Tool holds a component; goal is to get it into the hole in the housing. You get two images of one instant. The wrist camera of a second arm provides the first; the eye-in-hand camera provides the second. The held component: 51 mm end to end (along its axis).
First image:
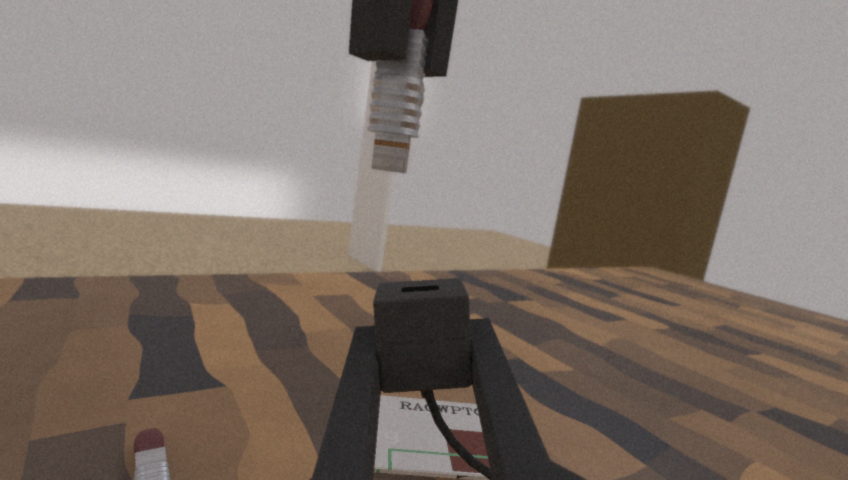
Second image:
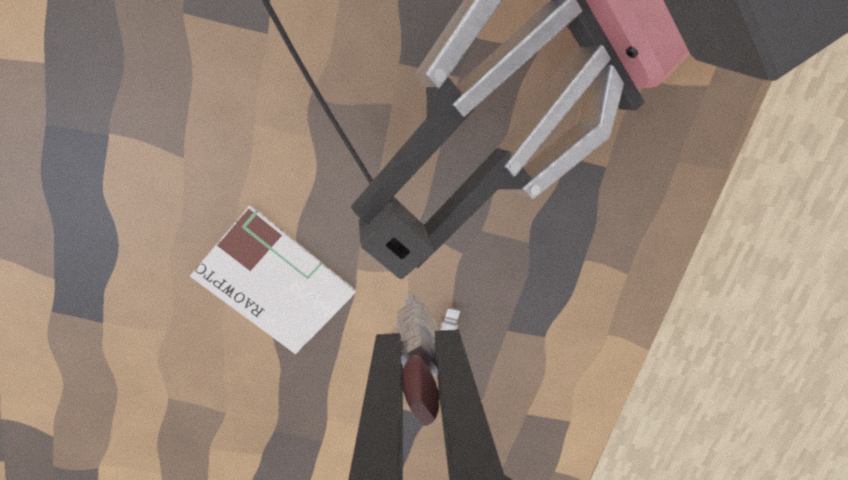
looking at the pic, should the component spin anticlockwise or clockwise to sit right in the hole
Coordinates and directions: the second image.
anticlockwise
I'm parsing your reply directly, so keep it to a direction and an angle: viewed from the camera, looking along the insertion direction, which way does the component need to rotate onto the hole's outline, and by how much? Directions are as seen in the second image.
counterclockwise 12°
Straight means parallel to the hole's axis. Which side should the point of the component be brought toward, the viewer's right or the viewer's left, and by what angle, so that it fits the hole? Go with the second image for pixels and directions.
The viewer's left, 5°
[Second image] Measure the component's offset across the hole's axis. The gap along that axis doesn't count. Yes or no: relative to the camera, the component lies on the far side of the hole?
Yes
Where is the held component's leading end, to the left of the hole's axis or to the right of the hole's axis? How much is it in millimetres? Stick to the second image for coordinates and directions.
Right, 1 mm
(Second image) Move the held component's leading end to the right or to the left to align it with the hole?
Left
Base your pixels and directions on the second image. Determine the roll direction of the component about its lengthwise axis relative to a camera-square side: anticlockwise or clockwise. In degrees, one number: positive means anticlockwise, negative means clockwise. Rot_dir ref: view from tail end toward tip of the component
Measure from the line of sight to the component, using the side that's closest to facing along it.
29
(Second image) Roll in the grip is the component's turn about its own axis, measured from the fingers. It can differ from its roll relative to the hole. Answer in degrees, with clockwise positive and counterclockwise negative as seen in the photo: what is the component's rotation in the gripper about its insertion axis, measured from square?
-29°
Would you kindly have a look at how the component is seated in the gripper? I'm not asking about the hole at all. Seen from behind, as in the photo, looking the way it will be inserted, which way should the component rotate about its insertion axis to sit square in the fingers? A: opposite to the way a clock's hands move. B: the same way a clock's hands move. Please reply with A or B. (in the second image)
B
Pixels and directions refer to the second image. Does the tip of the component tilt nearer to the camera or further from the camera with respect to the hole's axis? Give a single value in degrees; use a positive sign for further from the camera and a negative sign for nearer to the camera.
10
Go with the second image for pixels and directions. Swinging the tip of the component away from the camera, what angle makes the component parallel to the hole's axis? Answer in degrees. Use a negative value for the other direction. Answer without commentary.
-10
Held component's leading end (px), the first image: (389, 171)
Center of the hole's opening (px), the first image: (420, 288)
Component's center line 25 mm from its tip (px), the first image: (401, 68)
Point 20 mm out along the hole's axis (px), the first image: (415, 212)
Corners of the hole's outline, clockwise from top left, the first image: (401, 287), (438, 285), (439, 290), (401, 292)
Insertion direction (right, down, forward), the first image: [0.06, 0.98, 0.16]
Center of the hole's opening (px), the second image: (398, 248)
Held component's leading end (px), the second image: (416, 306)
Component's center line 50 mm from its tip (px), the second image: (422, 410)
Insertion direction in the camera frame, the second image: [-0.17, -0.46, 0.87]
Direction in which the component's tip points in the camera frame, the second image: [-0.04, -0.33, 0.94]
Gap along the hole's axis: 30 mm
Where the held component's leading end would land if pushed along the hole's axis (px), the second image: (404, 261)
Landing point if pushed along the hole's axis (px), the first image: (397, 287)
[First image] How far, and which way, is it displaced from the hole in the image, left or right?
6 mm left
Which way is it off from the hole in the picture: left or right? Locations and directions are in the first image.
Left
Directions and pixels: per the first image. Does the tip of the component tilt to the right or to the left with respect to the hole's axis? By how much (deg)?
Left, 11°
